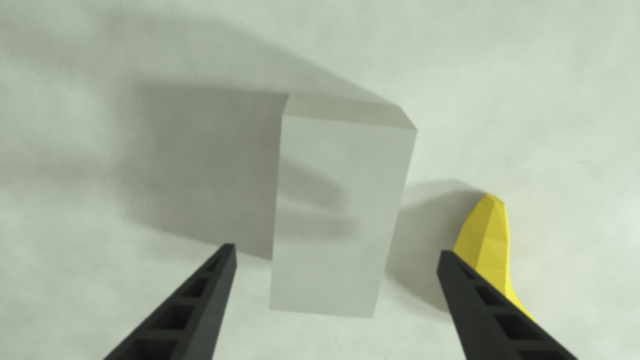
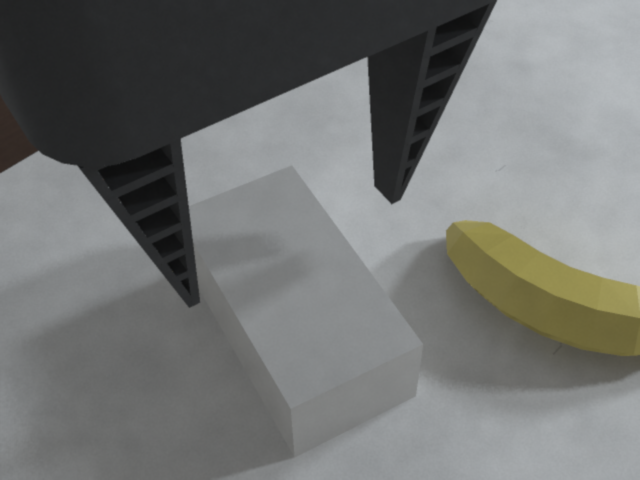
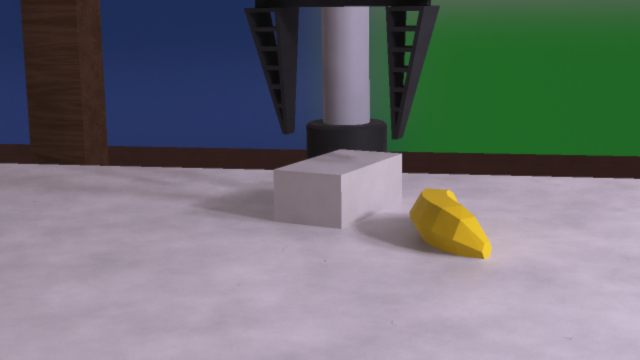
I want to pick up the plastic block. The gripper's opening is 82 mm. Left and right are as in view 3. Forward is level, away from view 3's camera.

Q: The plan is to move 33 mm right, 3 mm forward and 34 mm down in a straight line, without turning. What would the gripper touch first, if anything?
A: The plastic block
